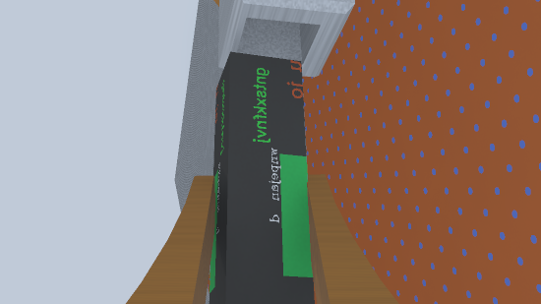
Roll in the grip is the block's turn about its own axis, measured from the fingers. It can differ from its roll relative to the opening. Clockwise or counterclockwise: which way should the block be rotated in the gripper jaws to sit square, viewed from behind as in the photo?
Counterclockwise
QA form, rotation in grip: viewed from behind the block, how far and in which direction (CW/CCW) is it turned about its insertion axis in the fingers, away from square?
14.5° CW
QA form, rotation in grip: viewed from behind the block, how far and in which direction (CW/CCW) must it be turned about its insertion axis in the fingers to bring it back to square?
14.5° CCW
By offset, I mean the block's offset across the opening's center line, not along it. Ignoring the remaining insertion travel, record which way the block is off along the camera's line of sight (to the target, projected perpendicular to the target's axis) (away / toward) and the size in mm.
Away, 4.4 mm
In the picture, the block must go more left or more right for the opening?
More right
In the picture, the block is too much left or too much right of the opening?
Too much left
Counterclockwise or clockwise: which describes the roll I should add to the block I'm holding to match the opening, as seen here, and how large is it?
Counterclockwise, 3.5°.
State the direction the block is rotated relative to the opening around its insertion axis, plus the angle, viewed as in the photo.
clockwise, 3.5°
